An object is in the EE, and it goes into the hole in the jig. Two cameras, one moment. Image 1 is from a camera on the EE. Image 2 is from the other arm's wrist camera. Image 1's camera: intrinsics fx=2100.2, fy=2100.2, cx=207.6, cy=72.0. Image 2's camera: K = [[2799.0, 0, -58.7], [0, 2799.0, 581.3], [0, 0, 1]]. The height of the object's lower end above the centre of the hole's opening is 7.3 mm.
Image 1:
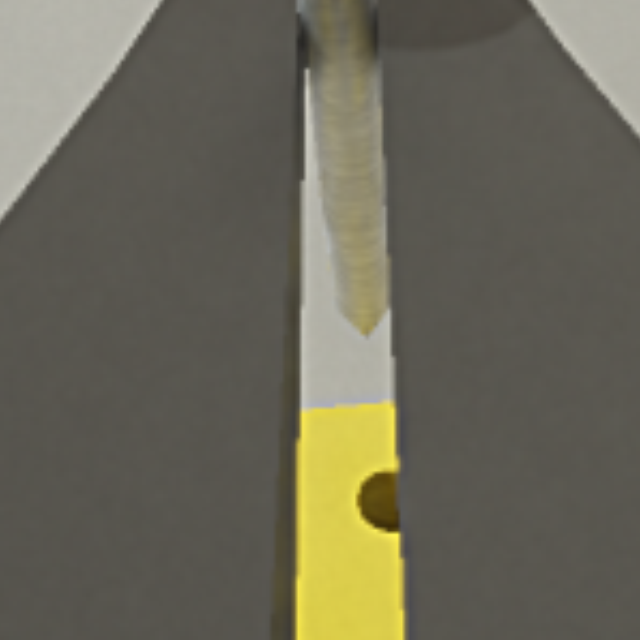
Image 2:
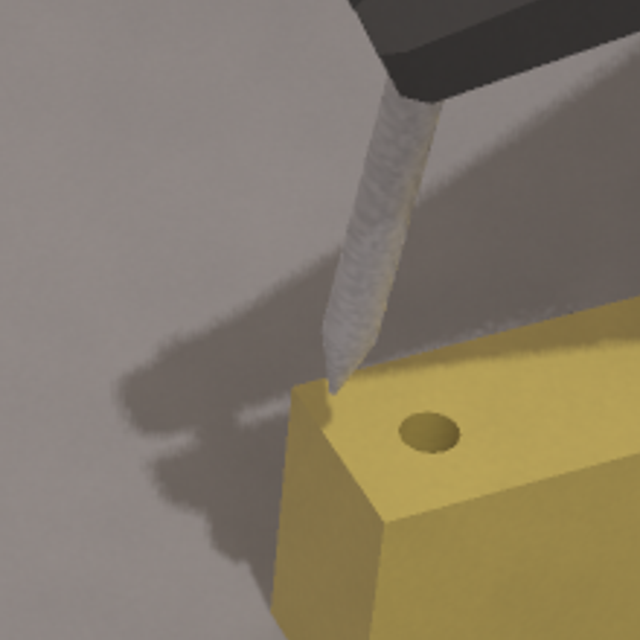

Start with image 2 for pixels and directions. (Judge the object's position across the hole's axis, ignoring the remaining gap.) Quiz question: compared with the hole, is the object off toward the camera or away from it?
Toward it
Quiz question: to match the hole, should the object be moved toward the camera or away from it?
Away from it
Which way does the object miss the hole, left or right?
left
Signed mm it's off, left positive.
7.1 mm
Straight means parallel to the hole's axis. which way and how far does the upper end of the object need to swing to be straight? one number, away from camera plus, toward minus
+2°
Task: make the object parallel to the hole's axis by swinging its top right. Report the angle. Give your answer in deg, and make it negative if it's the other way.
-7
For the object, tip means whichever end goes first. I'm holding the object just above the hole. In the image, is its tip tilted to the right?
No
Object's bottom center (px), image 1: [366, 332]
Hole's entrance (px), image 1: [390, 501]
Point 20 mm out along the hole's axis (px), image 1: [407, 355]
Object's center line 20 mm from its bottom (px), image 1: [354, 191]
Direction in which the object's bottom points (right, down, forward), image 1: [0.10, 0.51, 0.85]
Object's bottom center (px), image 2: [333, 392]
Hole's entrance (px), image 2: [429, 432]
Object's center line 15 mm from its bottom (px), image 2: [376, 231]
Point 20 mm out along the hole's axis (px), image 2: [460, 215]
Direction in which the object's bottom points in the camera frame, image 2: [-0.09, 0.66, 0.75]
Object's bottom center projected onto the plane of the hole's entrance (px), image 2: [325, 467]
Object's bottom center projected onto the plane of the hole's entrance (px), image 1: [362, 384]
